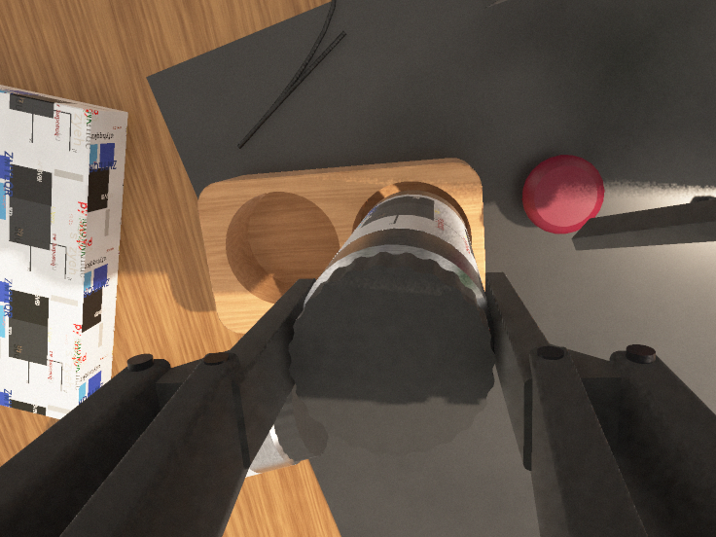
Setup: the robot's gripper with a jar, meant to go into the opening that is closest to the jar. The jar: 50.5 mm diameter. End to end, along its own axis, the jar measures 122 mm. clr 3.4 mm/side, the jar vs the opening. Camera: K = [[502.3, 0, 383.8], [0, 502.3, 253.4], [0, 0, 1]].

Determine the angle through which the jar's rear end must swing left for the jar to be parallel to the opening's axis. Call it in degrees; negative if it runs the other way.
0
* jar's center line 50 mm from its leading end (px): [407, 274]
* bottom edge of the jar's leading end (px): [412, 291]
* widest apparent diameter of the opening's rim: 120 px
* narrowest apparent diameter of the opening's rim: 116 px
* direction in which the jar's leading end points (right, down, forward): [0.10, -0.25, 0.96]
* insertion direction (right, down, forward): [0.09, -0.25, 0.96]
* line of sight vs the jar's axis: 13°

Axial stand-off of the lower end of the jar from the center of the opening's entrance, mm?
Can't tell exactly from nearly end-on: about 0 to 22 mm. A look from the side would settle it.
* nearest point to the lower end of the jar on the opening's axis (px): [410, 244]
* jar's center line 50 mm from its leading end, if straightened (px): [408, 274]
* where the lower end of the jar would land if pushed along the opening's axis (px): [413, 241]
